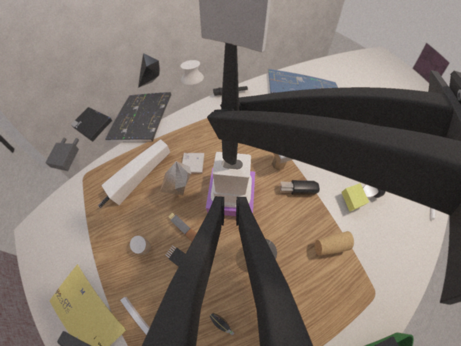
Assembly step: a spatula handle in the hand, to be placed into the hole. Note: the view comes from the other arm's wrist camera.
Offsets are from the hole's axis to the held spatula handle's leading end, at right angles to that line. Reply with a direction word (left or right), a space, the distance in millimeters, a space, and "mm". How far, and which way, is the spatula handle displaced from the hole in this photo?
left 2.3 mm

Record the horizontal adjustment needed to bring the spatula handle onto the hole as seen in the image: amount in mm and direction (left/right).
2.3 mm right

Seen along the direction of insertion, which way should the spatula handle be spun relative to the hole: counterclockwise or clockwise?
It should be spun counterclockwise.
